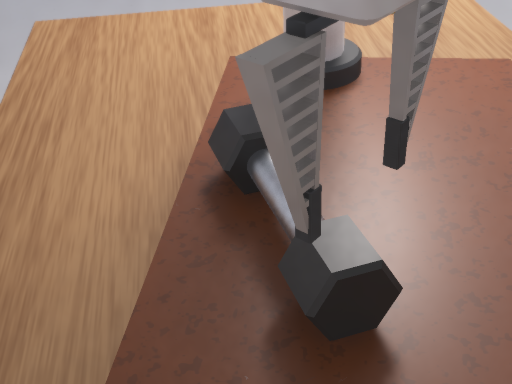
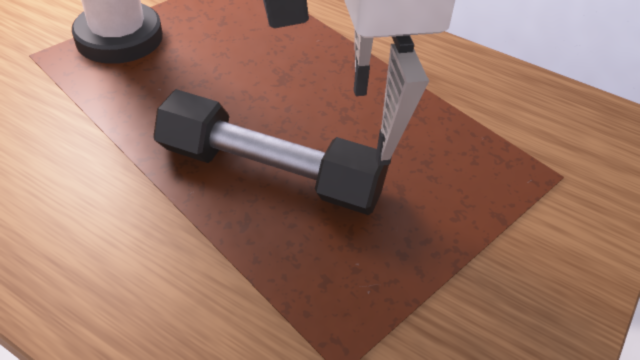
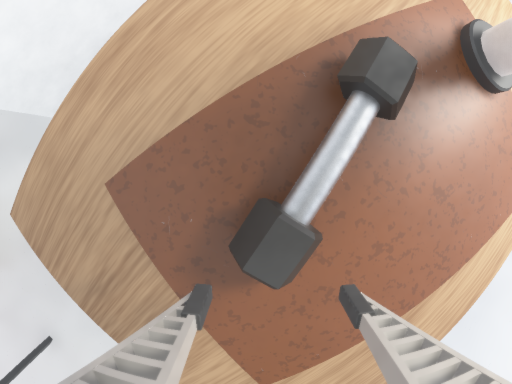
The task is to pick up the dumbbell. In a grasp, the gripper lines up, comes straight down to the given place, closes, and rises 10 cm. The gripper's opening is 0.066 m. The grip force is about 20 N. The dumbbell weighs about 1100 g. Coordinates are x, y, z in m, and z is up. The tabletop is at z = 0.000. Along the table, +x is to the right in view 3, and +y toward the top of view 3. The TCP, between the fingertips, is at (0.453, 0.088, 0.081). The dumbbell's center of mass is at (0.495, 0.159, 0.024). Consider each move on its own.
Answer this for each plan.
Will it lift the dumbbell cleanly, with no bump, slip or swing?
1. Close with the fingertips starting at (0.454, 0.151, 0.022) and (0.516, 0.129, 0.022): No
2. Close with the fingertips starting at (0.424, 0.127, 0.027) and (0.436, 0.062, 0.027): No
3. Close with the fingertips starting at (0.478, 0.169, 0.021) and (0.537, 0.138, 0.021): Yes
